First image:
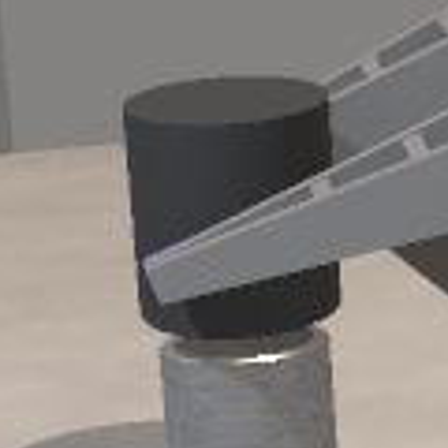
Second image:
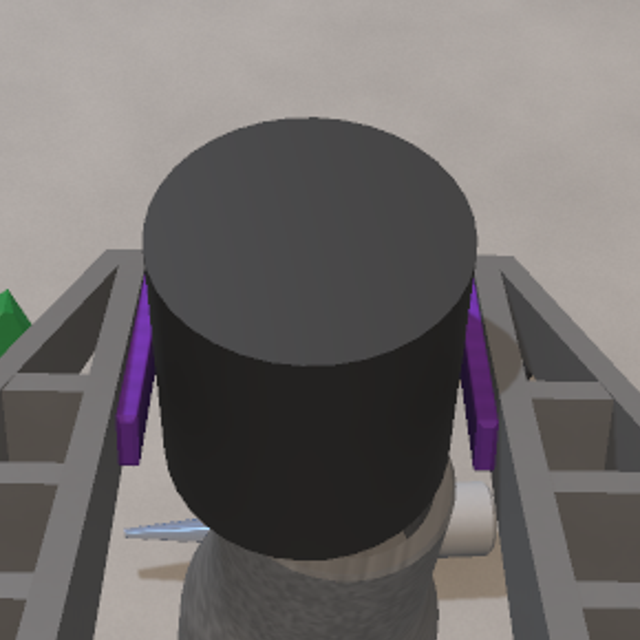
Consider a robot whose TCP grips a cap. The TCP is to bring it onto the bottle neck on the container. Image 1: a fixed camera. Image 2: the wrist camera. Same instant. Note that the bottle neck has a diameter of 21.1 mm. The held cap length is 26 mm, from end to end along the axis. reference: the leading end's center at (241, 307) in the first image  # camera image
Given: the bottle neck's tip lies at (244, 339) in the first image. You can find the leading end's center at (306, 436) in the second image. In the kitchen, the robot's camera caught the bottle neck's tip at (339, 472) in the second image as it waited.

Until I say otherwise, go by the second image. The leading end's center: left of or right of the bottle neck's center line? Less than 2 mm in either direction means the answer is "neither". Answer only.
left

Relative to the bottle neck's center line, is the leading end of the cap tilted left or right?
right

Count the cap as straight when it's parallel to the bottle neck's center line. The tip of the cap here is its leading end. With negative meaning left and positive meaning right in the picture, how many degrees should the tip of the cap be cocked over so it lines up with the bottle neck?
-5°
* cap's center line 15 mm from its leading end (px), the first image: (232, 189)
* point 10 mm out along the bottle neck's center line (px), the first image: (238, 260)
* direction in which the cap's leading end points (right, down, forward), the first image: [0.04, 0.95, 0.31]
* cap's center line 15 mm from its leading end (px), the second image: (308, 327)
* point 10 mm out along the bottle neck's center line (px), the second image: (353, 406)
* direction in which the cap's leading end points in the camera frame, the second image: [-0.01, 0.67, 0.74]
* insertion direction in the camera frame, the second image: [-0.10, 0.66, 0.74]
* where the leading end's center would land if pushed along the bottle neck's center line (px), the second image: (301, 467)
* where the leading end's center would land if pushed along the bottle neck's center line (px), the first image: (244, 345)
